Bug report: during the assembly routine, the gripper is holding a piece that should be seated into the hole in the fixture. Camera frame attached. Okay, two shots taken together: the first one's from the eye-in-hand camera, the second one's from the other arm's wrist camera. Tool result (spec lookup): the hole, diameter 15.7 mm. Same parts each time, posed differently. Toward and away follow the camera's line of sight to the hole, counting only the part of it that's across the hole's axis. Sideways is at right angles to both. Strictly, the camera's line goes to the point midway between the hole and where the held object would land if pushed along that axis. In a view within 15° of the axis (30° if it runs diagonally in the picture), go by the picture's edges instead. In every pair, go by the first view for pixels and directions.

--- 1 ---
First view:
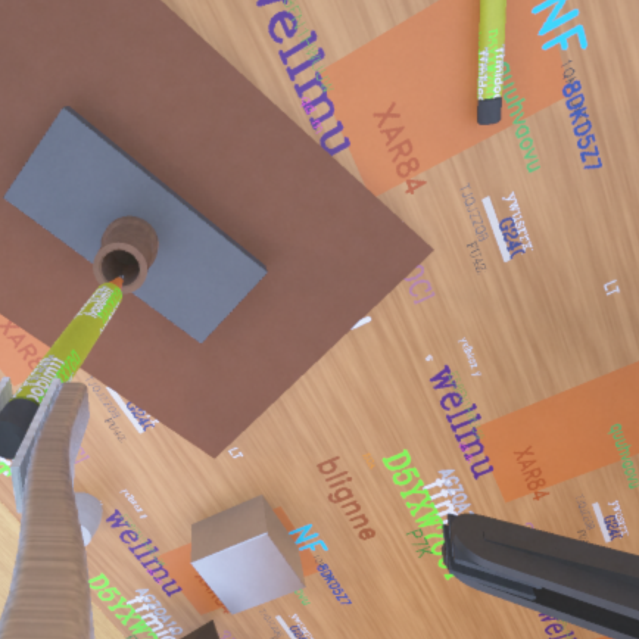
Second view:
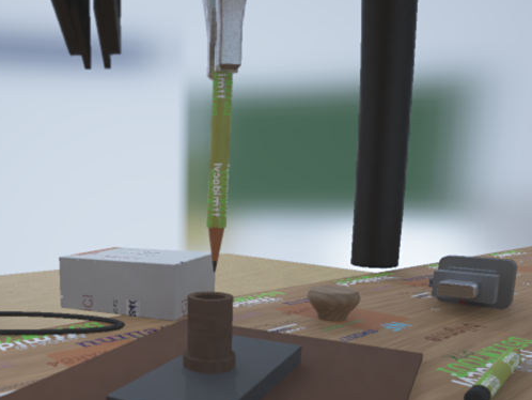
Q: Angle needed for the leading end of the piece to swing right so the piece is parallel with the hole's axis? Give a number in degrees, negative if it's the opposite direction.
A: -5.0
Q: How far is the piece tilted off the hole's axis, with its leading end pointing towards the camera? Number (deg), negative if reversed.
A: -0.5
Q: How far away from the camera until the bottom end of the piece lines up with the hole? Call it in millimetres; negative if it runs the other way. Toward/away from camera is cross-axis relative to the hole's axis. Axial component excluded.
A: 2
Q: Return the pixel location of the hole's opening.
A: (120, 268)

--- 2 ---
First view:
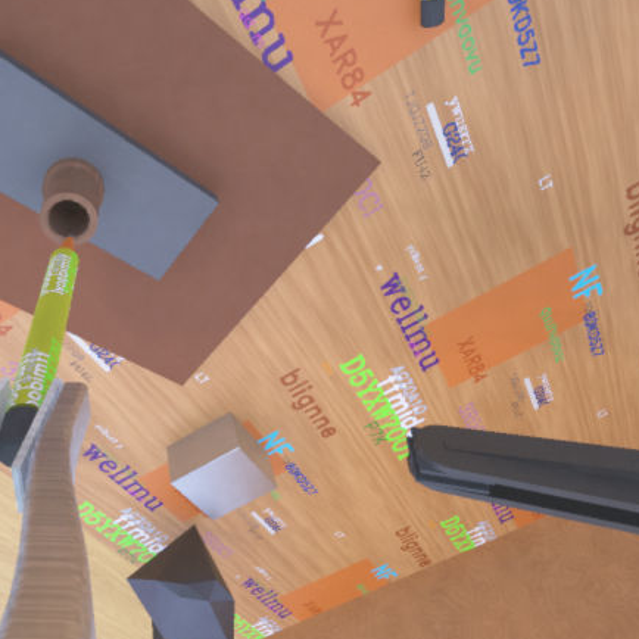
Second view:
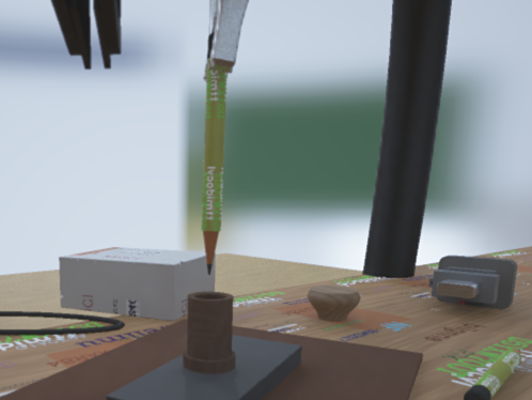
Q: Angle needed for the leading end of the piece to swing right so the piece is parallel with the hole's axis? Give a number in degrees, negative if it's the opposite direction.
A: -2.4
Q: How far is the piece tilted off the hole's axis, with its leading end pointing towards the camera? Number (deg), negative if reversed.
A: -0.9
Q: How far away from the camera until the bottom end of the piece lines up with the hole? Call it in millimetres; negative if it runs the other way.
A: -1
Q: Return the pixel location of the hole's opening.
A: (68, 220)
